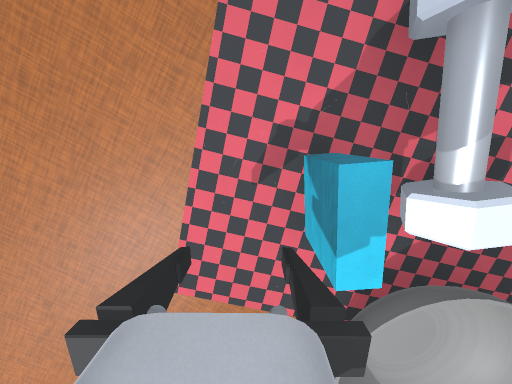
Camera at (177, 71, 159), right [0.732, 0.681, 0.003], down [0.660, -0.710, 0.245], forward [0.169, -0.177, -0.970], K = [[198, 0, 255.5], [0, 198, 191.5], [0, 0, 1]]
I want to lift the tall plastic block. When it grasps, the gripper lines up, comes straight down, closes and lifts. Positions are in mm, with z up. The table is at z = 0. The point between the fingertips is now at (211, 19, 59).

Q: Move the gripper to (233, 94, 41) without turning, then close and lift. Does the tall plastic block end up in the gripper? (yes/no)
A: yes

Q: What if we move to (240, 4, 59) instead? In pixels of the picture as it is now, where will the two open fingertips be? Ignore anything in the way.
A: (213, 300) and (298, 301)

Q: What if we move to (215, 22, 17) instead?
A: (214, 223) and (280, 224)

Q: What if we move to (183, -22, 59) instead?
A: (107, 271) and (196, 272)

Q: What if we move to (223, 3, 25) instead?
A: (204, 252) and (272, 252)

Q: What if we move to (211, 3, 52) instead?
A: (178, 265) and (261, 265)

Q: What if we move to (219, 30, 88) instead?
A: (201, 286) and (322, 287)

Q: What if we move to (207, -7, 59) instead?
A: (157, 279) and (244, 280)

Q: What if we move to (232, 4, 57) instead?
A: (204, 289) and (288, 289)
